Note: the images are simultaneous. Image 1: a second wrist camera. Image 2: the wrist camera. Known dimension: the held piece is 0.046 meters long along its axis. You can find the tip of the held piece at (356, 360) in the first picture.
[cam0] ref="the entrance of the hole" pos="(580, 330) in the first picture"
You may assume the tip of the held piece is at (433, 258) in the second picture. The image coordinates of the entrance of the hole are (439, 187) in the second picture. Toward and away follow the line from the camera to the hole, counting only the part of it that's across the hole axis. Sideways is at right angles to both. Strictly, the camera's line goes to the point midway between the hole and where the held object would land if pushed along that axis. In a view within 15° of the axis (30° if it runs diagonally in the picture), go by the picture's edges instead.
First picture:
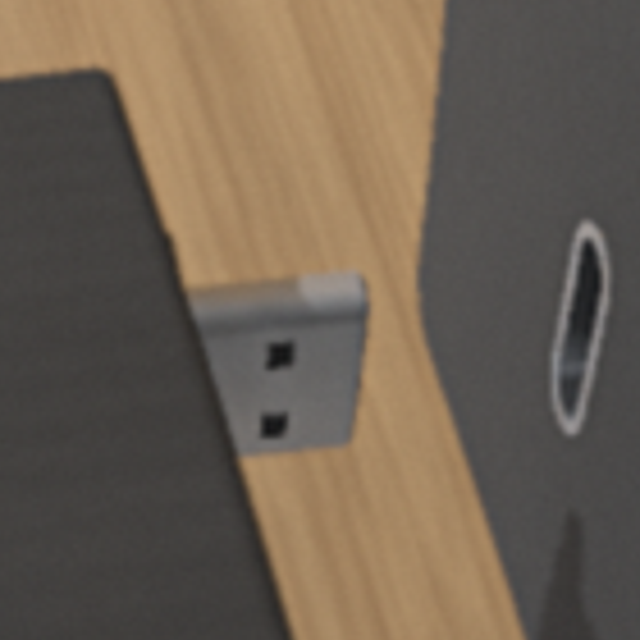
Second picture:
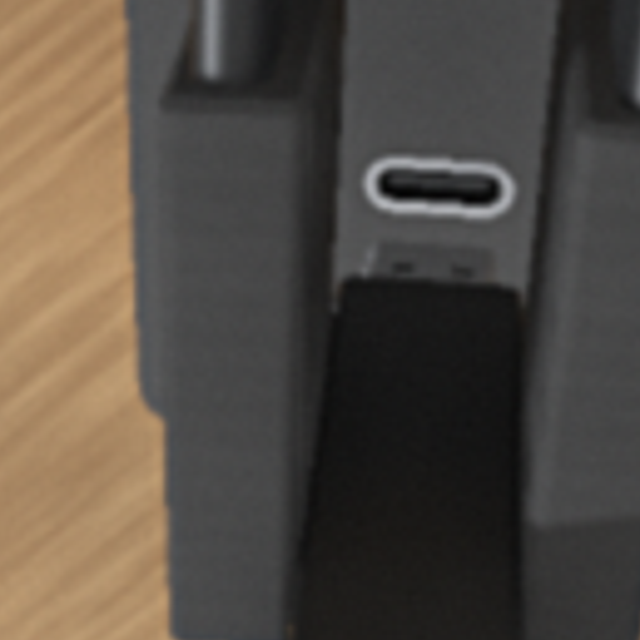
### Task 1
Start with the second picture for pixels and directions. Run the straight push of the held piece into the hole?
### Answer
Yes. It's lined up and straight, so slide it straight in.
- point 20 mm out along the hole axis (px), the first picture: (76, 387)
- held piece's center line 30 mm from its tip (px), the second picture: (409, 565)
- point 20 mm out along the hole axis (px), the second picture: (426, 354)
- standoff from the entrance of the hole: 9.2 mm
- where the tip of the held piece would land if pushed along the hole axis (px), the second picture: (439, 186)
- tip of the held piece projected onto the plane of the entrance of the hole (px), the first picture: (580, 330)
